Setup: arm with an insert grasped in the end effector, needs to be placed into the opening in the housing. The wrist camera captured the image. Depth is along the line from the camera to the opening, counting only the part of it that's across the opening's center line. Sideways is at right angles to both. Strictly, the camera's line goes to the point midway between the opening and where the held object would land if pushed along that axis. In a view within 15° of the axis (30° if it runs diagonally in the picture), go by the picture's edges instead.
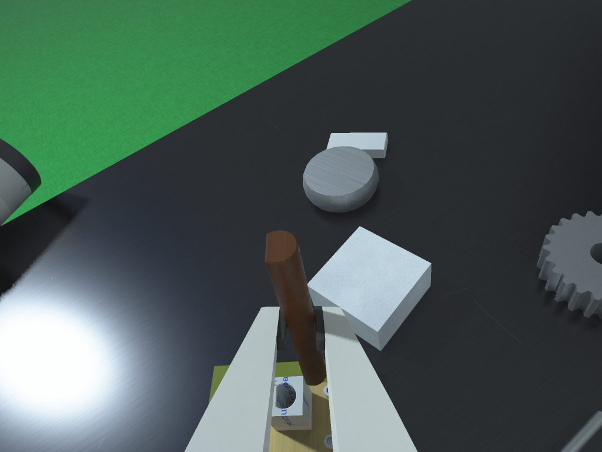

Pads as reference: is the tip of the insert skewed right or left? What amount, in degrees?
7.4° right

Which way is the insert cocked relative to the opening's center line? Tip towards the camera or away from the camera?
Away

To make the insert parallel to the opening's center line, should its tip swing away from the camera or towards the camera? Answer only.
Towards

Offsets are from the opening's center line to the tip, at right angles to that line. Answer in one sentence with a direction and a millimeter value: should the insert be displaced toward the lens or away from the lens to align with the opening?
It should be displaced 11.4 mm away from the lens.

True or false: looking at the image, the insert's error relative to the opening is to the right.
True

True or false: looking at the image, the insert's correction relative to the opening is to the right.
False

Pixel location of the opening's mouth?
[283, 395]

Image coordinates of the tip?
[313, 372]

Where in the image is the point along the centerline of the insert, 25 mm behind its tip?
[305, 345]

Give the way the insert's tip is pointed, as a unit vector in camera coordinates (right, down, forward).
[0.13, 0.63, 0.77]

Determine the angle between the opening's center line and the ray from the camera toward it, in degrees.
23.2

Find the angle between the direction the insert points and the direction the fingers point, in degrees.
56.0

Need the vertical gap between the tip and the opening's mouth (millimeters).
29.8

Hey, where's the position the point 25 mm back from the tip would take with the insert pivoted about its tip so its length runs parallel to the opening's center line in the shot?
[300, 345]
